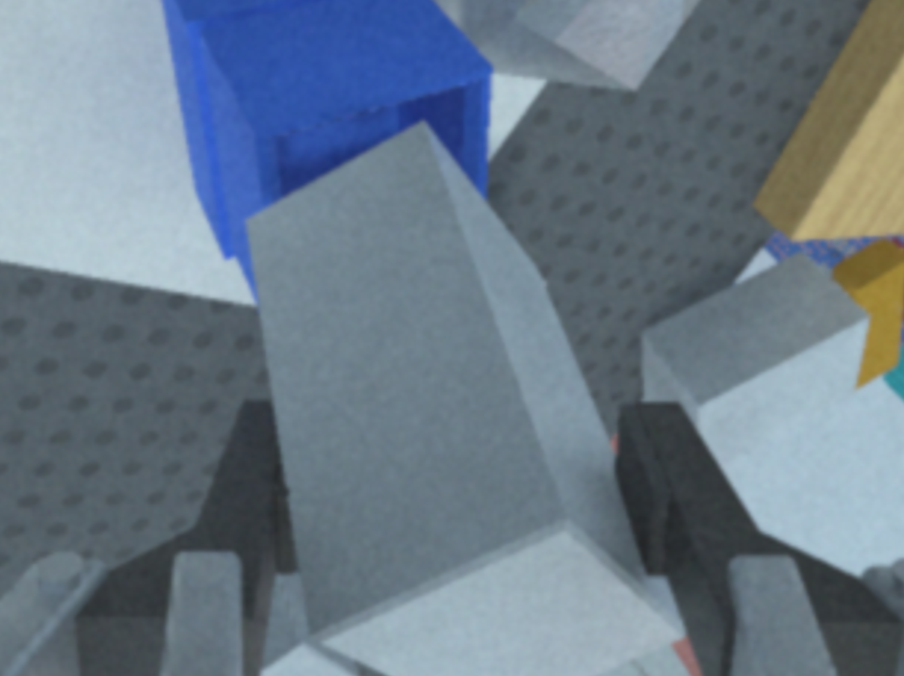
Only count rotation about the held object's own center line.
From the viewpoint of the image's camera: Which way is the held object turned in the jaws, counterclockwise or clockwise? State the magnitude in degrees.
29 deg counterclockwise
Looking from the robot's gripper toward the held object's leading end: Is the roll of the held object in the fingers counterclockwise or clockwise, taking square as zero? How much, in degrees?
29 deg counterclockwise
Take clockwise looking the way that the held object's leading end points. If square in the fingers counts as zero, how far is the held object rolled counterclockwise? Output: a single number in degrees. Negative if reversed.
29
